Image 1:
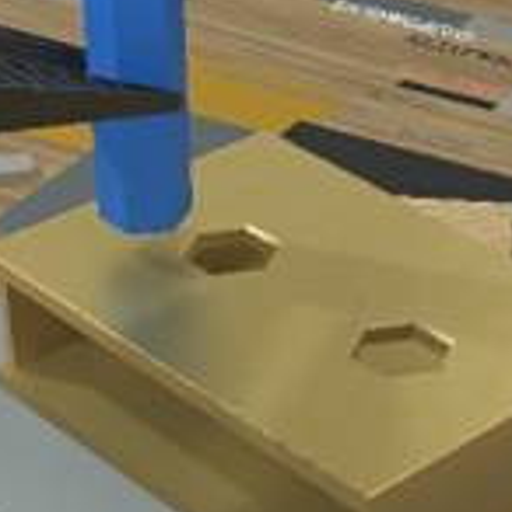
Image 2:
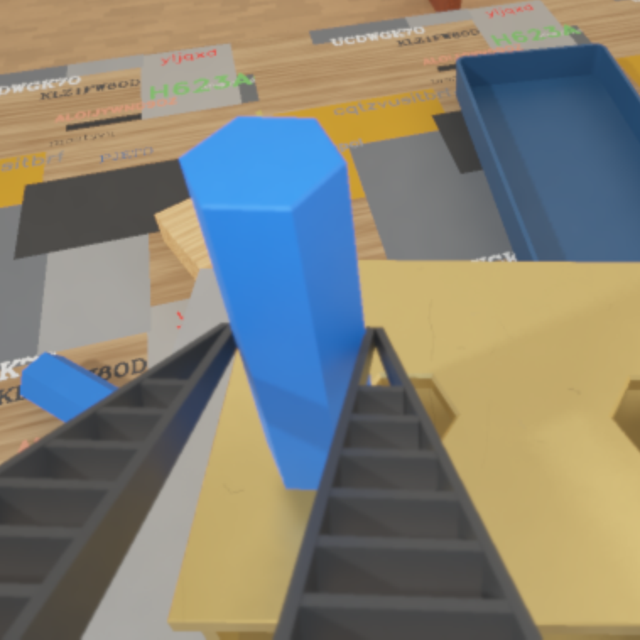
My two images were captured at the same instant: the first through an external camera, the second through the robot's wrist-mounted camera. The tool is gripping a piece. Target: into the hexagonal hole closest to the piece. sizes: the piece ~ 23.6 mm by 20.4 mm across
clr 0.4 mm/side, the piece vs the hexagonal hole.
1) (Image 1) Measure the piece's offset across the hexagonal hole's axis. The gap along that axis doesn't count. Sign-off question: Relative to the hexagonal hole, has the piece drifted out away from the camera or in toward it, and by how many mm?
Out away from the camera, 4.6 mm
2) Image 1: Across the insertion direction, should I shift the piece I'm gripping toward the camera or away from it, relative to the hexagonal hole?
I should shift it toward the camera.
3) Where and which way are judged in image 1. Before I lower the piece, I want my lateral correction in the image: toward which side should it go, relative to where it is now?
The right.
